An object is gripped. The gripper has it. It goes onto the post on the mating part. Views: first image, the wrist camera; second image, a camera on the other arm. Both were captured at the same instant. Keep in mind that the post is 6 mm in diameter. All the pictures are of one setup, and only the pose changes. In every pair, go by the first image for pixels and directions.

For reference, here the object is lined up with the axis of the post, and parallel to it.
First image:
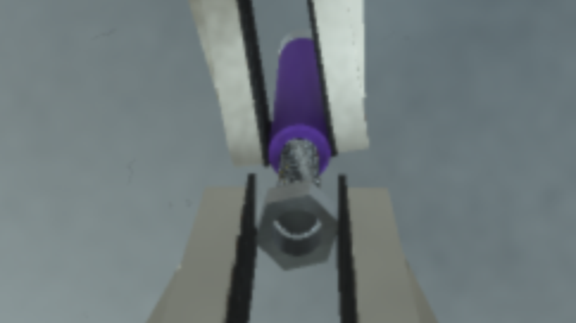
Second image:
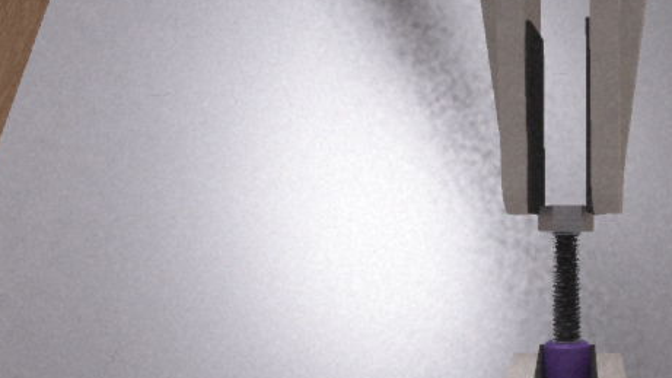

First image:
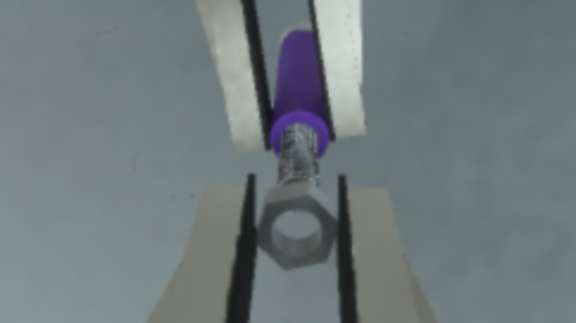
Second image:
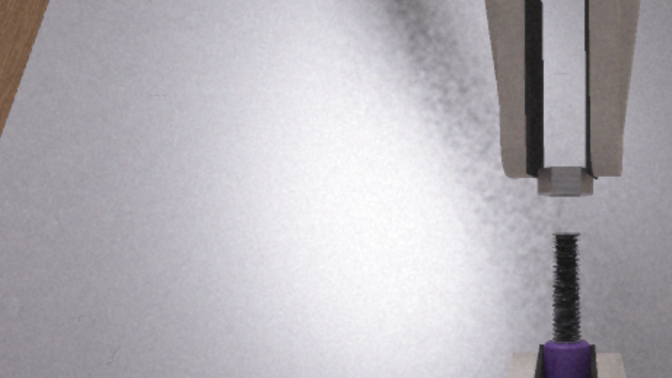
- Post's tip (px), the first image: [297, 194]
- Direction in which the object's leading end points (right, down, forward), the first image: [-0.03, -0.31, 0.95]

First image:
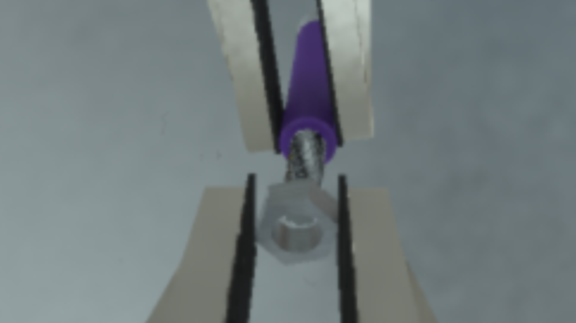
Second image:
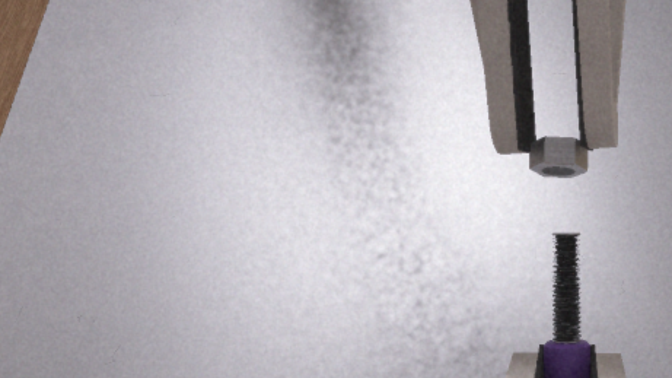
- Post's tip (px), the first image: [301, 208]
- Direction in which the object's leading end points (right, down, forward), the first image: [0.02, -0.53, 0.85]
